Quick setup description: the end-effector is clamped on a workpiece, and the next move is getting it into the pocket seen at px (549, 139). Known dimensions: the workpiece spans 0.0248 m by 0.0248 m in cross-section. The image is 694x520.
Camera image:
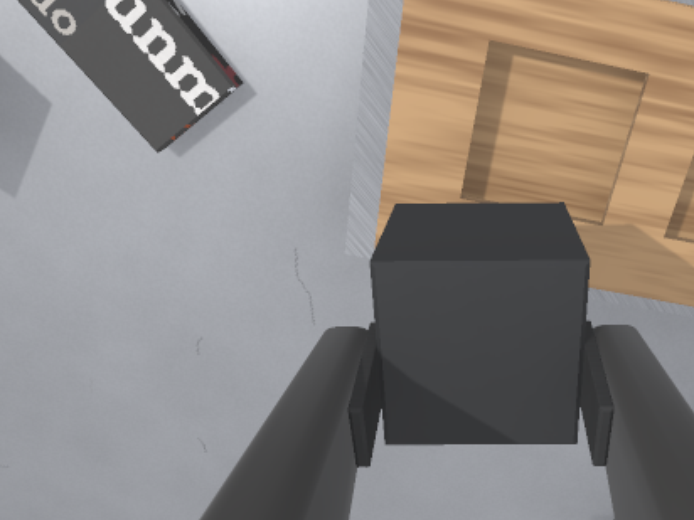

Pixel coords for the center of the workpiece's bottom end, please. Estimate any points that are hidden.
[480, 280]
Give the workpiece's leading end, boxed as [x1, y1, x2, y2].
[400, 205, 559, 348]
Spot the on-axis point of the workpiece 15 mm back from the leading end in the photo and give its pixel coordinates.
[480, 319]
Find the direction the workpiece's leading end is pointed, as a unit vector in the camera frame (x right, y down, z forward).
[0.00, -0.45, 0.89]
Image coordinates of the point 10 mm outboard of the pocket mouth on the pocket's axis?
[554, 154]
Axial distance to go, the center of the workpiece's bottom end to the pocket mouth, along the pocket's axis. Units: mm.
Unclear when looking along the axis: roughly 22 to 36 mm. A look from the side would help.
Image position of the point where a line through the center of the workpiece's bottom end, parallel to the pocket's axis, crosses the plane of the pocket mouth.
[482, 216]
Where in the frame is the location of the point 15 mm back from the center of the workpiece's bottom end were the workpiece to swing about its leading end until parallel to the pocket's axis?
[478, 328]
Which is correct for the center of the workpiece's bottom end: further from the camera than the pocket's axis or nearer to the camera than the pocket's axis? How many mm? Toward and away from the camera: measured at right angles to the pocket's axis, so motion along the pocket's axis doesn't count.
further, 13 mm
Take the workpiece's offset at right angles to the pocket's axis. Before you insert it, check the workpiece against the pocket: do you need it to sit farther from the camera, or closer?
Closer
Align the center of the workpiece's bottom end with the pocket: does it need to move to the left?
no
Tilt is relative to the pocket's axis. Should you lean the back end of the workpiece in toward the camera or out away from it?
away
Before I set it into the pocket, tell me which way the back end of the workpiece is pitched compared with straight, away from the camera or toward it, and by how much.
Toward the camera by 5°
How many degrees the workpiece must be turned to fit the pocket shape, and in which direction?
11° clockwise
